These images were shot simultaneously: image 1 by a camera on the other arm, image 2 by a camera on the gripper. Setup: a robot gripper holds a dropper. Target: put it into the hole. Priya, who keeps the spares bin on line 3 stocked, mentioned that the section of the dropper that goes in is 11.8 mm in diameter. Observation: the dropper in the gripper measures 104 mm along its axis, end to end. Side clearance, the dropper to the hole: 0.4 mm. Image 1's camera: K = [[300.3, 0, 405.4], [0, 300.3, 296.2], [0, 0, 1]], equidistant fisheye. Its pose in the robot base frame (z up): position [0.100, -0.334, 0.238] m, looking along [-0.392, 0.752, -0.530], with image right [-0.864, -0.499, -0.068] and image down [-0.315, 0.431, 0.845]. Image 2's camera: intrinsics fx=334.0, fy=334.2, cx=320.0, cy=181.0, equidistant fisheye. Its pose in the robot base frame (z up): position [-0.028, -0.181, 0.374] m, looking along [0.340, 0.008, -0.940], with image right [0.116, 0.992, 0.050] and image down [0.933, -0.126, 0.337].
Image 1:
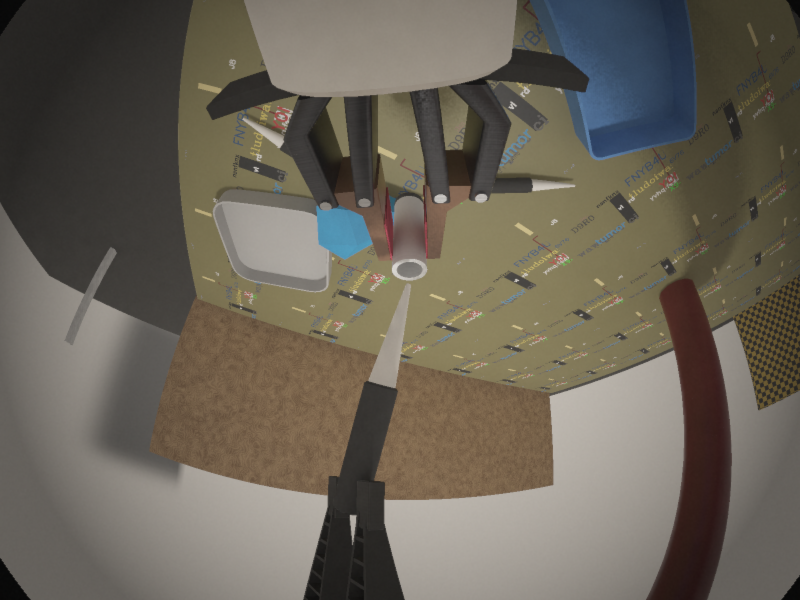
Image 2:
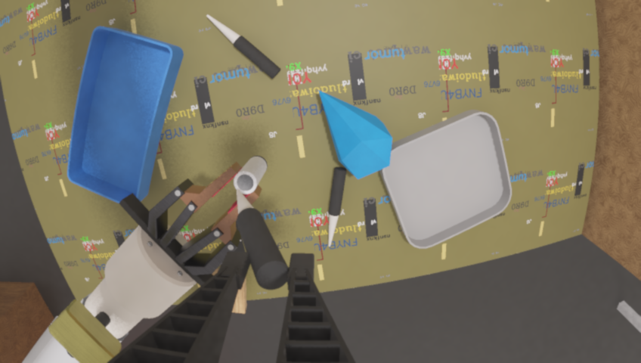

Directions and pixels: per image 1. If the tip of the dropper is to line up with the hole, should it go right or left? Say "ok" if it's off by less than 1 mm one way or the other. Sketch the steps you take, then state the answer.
Leading end at (408,284), hole at (409,270)
Gap along the axis ≈ 11.2 mm
Pushed straight in, it lands at (408,265)
Its miss has a component of 1.0 px left
Scale that way ≈ 2.1 px/mm
Offset = 1.0 / 2.1 = 0.5 mm
Answer: ok

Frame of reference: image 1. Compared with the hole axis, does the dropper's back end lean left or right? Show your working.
Leading end at (408,284)
50 mm back along its center line: (379,394)
If it were straight, that would be at (408,395)
The difference has a component of 31.6 px left
At about 2.53 px/mm, that's 31.6 / 2.53 = 12.5 mm
Its back end leans asin(12.5 / 50) = 14° that way, so its leading end points right
Answer: left

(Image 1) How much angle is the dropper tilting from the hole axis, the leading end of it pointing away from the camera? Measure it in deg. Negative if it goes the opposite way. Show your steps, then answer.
If it were straight, the dropper would be seen about 55° from end-on
It's seen about 71° from end-on
Its back end leans 71 - 55 = 16° away from the camera, so its leading end points toward the camera
Answer: -16

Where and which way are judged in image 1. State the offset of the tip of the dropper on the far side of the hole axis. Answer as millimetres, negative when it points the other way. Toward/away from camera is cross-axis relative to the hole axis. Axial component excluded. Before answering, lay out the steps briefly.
Image 1: leading end at (408,284), hole at (409,270)
Image 2: leading end at (238,191), hole at (245,182)
Let g be the gap along the axis, d the offset away from image 1's camera, and s the offset to the right in image 1
s ≈ -0.5 mm
In image 1 it looks 6.5 mm out along the axis: 0.79 g + 0.62 d = 6.5
In image 2 it looks 7.6 mm out along the axis: 0.37 g - 0.9 d - 0.24 s = 7.6
Solving: g = 11.2 mm, d = -3.7 mm
Answer: -3.7

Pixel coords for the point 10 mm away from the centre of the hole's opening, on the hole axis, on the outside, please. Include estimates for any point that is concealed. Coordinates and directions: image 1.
(409,287)

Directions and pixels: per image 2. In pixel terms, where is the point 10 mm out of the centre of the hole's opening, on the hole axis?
(242,187)

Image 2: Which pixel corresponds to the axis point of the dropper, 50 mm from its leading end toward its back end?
(250,222)

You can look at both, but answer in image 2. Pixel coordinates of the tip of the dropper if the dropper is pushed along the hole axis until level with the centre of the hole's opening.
(241,186)

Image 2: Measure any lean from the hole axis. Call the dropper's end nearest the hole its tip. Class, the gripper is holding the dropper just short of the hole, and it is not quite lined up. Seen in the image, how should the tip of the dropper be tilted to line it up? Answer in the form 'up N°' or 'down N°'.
down 2°

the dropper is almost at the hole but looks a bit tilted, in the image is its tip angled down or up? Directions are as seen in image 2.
its tip is angled up.

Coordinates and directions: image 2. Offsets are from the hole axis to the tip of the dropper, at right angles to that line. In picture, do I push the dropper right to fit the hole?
Yes

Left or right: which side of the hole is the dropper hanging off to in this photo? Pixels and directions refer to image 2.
left
